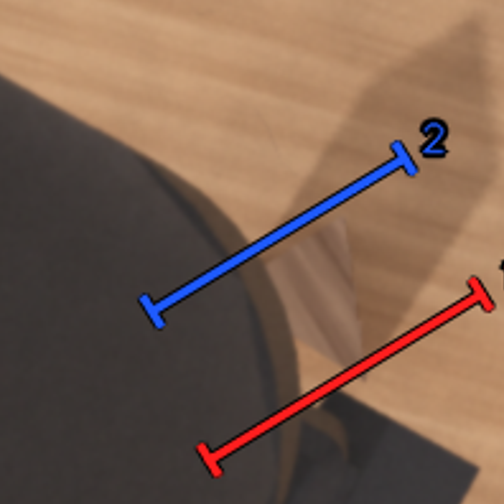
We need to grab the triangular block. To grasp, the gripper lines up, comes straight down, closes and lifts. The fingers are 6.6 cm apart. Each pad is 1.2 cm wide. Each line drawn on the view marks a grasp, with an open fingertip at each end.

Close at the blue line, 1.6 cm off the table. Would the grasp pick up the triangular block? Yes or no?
Yes
